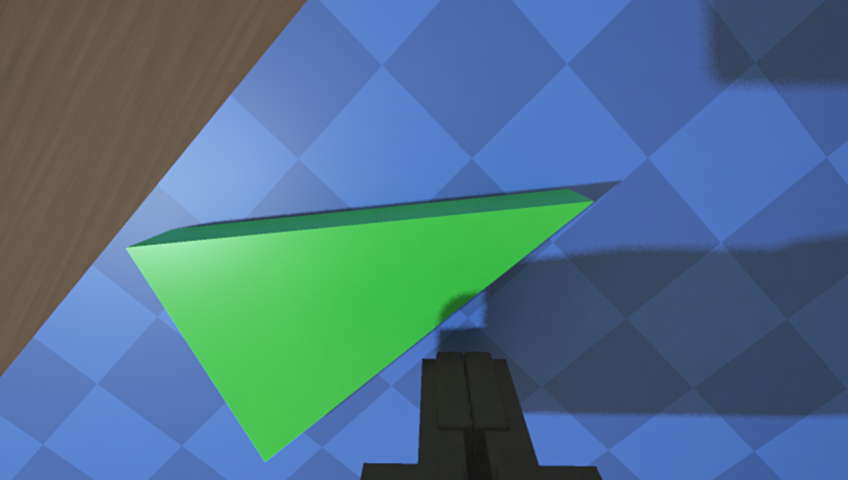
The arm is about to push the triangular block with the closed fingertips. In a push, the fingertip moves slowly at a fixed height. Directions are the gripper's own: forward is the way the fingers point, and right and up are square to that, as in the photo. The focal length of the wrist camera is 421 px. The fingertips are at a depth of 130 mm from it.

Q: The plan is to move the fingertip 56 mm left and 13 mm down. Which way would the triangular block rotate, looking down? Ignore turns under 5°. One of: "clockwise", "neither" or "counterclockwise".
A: clockwise
